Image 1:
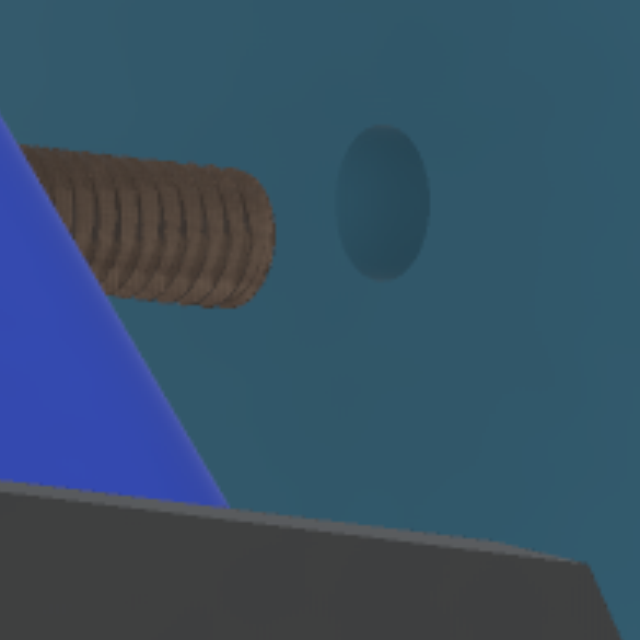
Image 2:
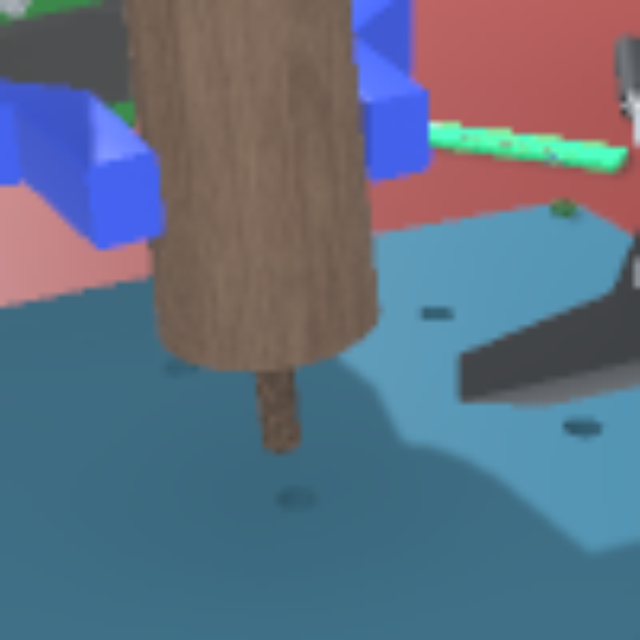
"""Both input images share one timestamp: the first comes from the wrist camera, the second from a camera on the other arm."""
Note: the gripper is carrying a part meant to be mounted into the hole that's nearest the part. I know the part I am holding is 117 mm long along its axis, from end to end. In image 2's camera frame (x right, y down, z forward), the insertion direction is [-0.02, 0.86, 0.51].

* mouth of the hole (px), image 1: [380, 202]
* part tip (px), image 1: [235, 239]
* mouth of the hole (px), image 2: [296, 498]
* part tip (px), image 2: [281, 443]
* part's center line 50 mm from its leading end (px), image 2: [249, 127]
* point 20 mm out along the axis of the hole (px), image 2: [292, 379]
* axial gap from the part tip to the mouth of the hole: 8.2 mm
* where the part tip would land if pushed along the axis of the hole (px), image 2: [283, 491]
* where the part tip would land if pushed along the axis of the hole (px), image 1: [416, 247]
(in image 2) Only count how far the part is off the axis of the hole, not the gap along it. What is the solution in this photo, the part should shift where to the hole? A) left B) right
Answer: B
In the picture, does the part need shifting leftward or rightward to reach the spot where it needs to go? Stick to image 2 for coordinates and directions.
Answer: It needs shifting rightward.
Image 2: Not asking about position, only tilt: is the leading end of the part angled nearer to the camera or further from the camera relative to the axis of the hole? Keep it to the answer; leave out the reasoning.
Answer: further
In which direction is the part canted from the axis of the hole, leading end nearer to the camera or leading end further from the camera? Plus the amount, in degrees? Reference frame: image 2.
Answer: further, 3 deg
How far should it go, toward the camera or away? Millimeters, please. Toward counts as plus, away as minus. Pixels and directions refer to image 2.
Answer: +2.5 mm
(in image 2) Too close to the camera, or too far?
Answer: Too far.
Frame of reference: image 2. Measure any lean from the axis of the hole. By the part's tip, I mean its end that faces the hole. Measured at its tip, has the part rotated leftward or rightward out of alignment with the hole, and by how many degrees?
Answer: Rightward, 3°
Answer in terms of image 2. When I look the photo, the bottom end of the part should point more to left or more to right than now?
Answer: left
